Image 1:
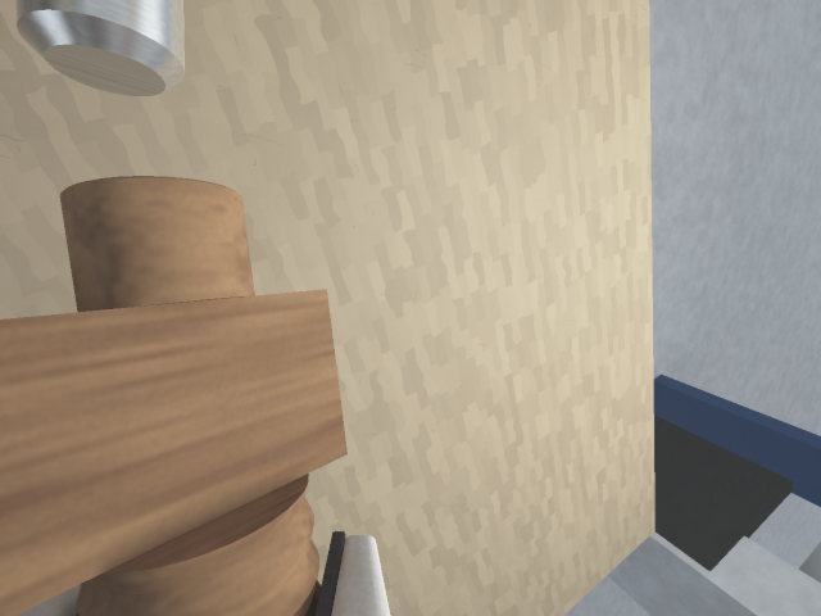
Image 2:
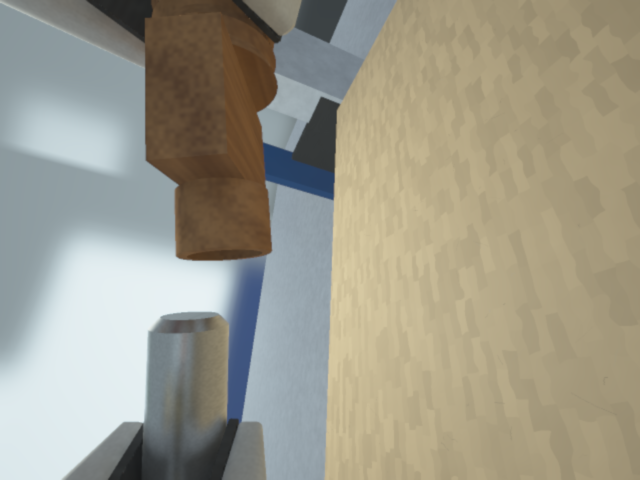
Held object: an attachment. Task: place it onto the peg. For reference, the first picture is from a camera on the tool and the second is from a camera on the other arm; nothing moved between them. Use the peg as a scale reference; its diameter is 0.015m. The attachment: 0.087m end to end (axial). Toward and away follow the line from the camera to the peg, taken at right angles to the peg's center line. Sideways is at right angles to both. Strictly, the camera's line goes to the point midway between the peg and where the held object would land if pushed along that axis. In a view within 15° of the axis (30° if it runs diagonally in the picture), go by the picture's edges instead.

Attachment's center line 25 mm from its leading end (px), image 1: (185, 381)
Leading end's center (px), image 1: (159, 198)
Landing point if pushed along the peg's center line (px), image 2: (224, 310)
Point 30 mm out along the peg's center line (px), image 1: (116, 337)
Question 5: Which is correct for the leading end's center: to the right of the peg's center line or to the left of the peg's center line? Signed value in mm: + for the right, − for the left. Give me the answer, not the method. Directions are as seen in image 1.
4.9
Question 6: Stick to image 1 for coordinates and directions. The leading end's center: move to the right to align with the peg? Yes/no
No
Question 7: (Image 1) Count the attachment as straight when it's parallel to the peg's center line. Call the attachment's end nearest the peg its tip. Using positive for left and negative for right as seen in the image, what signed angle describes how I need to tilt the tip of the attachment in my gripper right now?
-6°
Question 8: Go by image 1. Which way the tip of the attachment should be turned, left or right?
It should be turned to the right.
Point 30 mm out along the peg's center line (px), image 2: (195, 168)
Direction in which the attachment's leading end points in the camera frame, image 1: [-0.12, -0.99, -0.05]
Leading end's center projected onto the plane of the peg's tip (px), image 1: (157, 105)
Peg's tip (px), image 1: (109, 73)
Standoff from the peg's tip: 12.2 mm
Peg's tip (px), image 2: (190, 315)
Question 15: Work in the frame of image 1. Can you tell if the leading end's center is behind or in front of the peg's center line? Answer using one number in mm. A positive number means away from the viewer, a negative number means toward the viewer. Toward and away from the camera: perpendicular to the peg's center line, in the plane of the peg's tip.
6.4
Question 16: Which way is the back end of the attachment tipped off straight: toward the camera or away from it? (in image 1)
The back end is tipped toward the camera.
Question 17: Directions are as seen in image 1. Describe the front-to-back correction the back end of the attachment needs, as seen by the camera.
Leaning away from the camera
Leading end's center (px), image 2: (225, 255)
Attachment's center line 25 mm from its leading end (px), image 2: (221, 150)
